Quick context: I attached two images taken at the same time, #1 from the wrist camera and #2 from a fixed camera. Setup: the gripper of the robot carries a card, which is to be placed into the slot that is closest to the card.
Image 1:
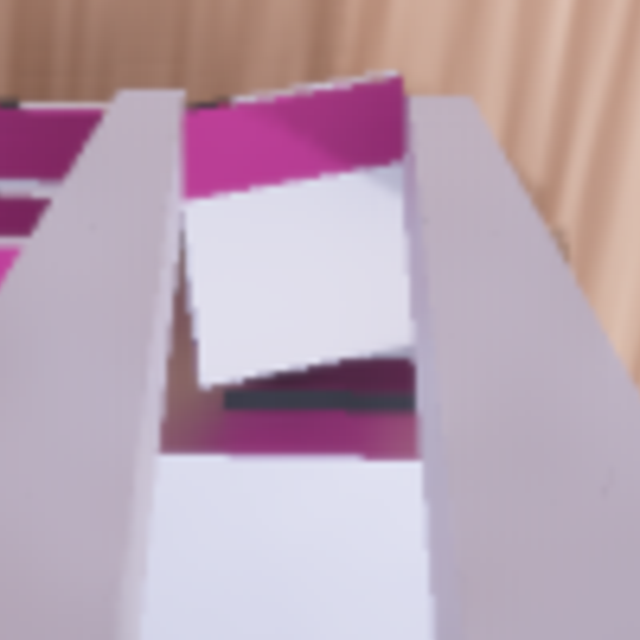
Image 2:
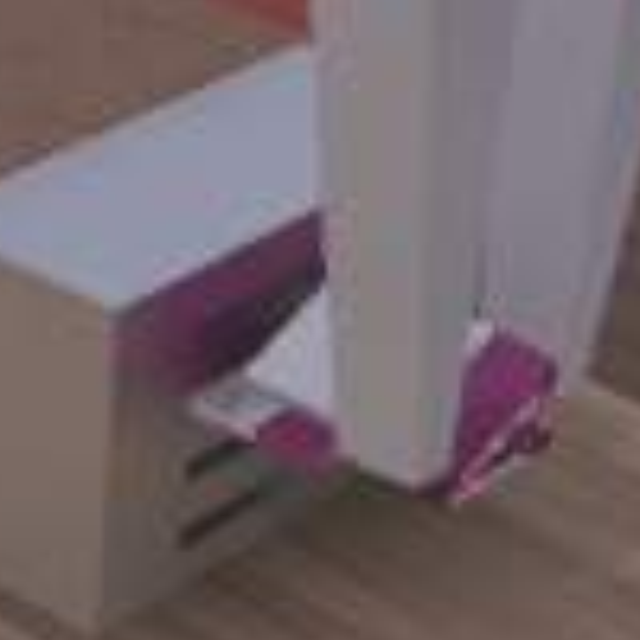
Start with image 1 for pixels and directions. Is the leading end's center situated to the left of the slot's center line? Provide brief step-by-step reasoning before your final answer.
Leading end at (307, 362), slot at (340, 401)
Gap along the axis ≈ 3.2 mm
Pushed straight in, it lands at (306, 385)
Its miss has a component of 35.0 px to the left
Scale that way ≈ 9.23 px/mm
Offset = 35.0 / 9.23 = 3.8 mm
Answer: Yes
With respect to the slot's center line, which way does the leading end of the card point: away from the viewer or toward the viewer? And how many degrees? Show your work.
If it were straight, the card would be seen about 54° from end-on
It's seen about 59° from end-on
Its back end leans 59 - 54 = 5° away from the viewer, so its leading end points toward the viewer
Answer: 5° toward
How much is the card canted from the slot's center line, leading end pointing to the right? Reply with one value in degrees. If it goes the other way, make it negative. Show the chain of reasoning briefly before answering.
Leading end at (307, 362)
30 mm back along its center line: (289, 109)
If it were straight, that would be at (315, 119)
The difference has a component of 26.8 px to the left
At about 9.91 px/mm, that's 26.8 / 9.91 = 2.7 mm
Its back end leans asin(2.7 / 30) = 5° that way, so its leading end points to the right
Answer: 5
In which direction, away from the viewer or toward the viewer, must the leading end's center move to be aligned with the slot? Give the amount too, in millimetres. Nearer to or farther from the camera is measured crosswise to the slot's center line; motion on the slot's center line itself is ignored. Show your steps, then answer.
Image 1: leading end at (307, 362), slot at (340, 401)
Image 2: leading end at (294, 322), slot at (258, 304)
Let g be the gap along the axis, d the offset away from image 1's camera, and s the offset to the right in image 1
s ≈ -3.8 mm
In image 1 it looks 4.1 mm out along the axis: 0.8 g + 0.6 d + 0.01 s = 4.1
In image 2 it looks 0.2 mm across the axis (down is positive): 0.85 d + 0.53 s = 0.2
Solving: g = 3.2 mm, d = 2.6 mm
Answer: 2.6 mm toward
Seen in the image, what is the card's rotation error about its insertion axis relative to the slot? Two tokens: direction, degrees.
anticlockwise 16
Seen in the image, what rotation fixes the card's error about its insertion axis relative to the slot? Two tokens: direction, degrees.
clockwise 16
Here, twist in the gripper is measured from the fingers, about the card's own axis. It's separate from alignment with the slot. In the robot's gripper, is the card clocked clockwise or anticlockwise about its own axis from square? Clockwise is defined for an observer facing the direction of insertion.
Anticlockwise
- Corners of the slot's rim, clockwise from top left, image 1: (223, 388), (456, 393), (458, 413), (222, 408)
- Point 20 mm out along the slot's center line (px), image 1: (347, 245)
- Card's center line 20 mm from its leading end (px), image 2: (429, 384)
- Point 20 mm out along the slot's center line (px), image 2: (386, 361)
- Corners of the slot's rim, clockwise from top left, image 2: (195, 326), (319, 259), (317, 283), (194, 350)
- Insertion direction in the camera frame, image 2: [-0.74, -0.32, 0.60]
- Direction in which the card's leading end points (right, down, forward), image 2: [-0.79, -0.36, 0.50]
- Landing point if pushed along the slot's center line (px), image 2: (274, 313)
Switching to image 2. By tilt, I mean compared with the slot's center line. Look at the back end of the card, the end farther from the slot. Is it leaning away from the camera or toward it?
Away
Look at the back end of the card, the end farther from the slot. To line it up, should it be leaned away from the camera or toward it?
Toward it
